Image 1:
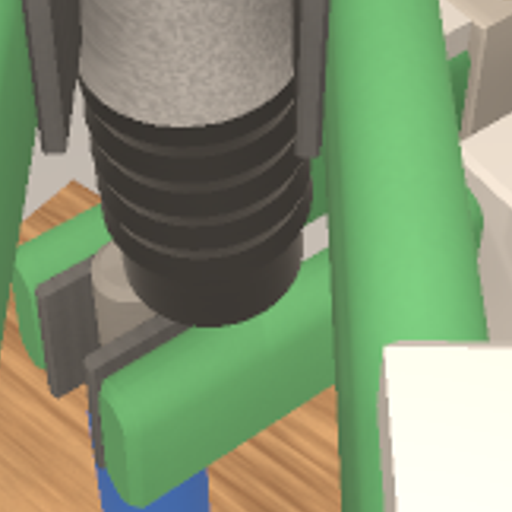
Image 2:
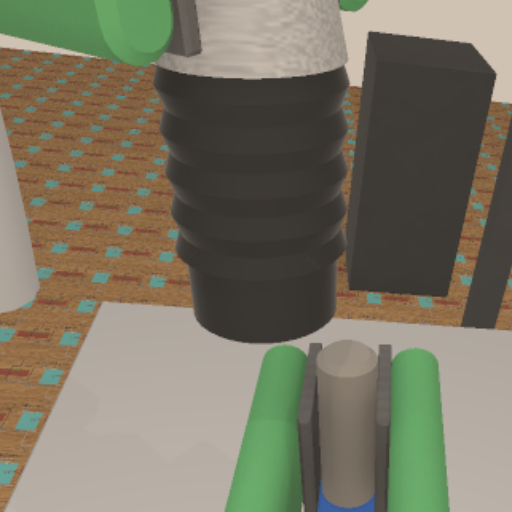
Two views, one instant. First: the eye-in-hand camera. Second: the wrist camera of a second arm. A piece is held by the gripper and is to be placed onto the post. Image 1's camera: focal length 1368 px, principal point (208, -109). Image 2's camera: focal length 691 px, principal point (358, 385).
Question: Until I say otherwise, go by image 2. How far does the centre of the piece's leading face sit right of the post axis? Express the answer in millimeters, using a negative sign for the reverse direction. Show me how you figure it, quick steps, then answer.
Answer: Leading end at (266, 307), post at (347, 352)
Gap along the axis ≈ 10.4 mm
Pushed straight on, it lands at (271, 368)
Its miss has a component of 75.9 px left
Scale that way ≈ 6.77 px/mm
Offset = 75.9 / 6.77 = 11.2 mm
Answer: -11.2

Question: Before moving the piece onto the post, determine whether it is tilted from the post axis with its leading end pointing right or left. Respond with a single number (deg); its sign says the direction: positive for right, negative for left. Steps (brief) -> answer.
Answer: Leading end at (266, 307)
30 mm back along its center line: (252, 70)
If it were straight, that would be at (243, 72)
The difference has a component of 8.1 px right
At about 9.11 px/mm, that's 8.1 / 9.11 = 0.9 mm
Its rear end leans asin(0.9 / 30) = 2° that way, so its leading end points left
Answer: -2

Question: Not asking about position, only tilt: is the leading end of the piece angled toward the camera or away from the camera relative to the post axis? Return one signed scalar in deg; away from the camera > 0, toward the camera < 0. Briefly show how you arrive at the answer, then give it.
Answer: Leading end at (266, 307)
30 mm back along its center line: (252, 70)
If it were straight, that would be at (243, 72)
The difference has a component of 1.9 px away from the camera
At about 2.29 px/mm, that's 1.9 / 2.29 = 0.8 mm
Its rear end leans asin(0.8 / 30) = 2° that way, so its leading end points toward the camera
Answer: -2

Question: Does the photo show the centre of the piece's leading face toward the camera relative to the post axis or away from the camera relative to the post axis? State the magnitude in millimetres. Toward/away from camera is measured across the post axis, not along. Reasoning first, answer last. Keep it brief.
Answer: Image 2: leading end at (266, 307), post at (347, 352)
Image 1: leading end at (212, 250), post at (130, 261)
Let g be the gap along the axis, d the offset away from image 2's camera, and s the offset to the right in image 2
s ≈ -11.2 mm
In image 2 it looks 6.3 mm out along the axis: 0.82 g + 0.57 d + 0.04 s = 6.3
In image 1 it looks 0.1 mm out along the axis: 0.59 g - 0.45 d + 0.67 s = 0.1
Solving: g = 10.5 mm, d = -3.2 mm
Answer: toward, 3.2 mm

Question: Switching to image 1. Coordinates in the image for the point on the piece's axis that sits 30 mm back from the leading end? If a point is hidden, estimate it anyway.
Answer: (191, 49)

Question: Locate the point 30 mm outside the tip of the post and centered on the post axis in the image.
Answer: (111, 80)

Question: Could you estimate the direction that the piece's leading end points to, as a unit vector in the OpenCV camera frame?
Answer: [0.07, 0.78, 0.62]

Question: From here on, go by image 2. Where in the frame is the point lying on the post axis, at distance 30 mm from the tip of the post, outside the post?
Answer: (344, 153)

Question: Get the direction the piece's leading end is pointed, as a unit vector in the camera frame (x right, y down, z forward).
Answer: [-0.03, 0.81, 0.59]

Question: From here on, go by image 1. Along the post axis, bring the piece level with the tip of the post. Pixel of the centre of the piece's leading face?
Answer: (215, 307)
